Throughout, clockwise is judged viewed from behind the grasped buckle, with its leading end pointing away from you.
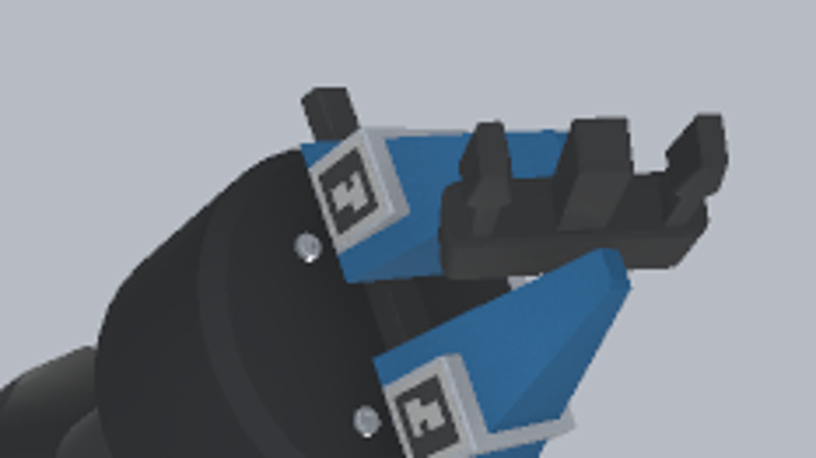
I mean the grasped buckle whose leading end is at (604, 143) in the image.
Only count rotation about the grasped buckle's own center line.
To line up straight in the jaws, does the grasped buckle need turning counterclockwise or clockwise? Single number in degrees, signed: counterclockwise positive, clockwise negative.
-14
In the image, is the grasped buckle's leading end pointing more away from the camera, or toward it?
Toward
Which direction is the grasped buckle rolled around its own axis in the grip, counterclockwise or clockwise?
Counterclockwise
